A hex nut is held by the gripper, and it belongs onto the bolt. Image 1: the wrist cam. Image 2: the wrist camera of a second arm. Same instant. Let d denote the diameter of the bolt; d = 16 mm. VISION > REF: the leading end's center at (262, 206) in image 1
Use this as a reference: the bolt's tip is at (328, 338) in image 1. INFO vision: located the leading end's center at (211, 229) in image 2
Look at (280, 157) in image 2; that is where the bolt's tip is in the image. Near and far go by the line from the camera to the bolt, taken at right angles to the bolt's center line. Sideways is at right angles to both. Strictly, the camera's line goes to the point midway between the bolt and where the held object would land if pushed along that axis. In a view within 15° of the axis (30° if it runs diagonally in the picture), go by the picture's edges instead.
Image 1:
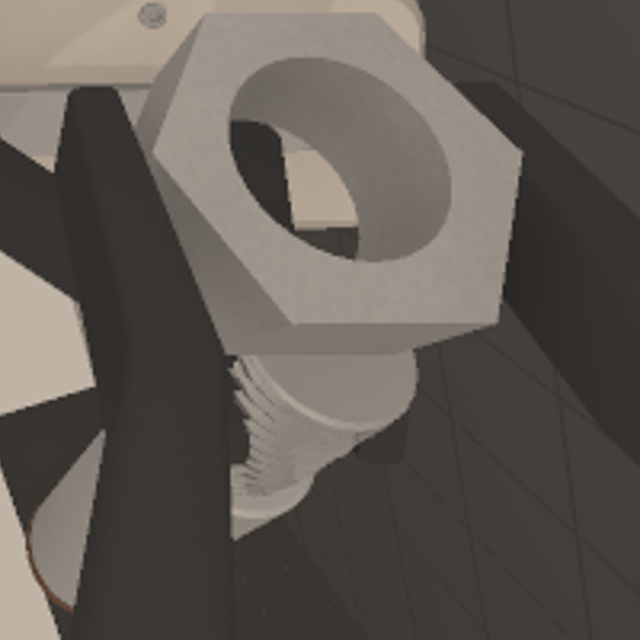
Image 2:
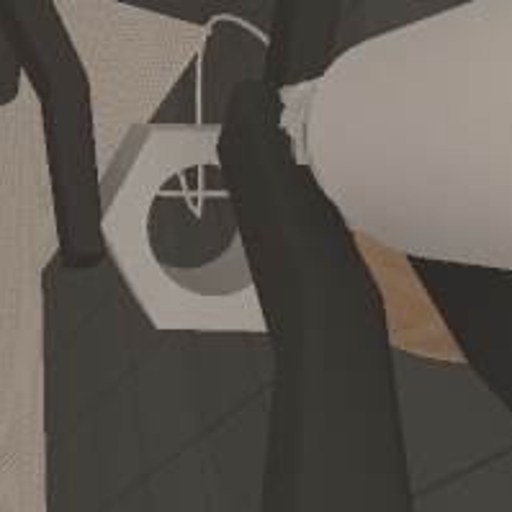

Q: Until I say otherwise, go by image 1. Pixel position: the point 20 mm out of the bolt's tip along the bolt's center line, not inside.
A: (436, 246)
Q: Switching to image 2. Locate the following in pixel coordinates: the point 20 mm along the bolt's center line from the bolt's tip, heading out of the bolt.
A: (223, 164)
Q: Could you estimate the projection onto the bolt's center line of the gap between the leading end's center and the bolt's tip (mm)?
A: 9.0 mm
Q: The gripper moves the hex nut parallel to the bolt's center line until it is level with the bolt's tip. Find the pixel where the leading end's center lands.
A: (237, 232)
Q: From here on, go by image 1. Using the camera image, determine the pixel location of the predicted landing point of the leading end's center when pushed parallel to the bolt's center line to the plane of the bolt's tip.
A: (230, 248)
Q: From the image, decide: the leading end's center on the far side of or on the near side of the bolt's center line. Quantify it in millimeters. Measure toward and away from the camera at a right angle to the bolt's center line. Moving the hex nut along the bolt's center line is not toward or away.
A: far side, 0.5 mm
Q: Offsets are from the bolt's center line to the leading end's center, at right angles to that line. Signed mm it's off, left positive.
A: 10.9 mm
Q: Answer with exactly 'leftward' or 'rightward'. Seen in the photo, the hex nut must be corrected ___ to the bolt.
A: rightward
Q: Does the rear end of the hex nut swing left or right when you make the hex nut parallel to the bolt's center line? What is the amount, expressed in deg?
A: left, 8 degrees
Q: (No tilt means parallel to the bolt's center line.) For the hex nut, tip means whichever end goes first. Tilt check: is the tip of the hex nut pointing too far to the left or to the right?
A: left
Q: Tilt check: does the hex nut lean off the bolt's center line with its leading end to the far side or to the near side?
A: far side
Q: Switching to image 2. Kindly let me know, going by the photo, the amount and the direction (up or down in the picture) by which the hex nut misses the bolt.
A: Down, 8.8 mm
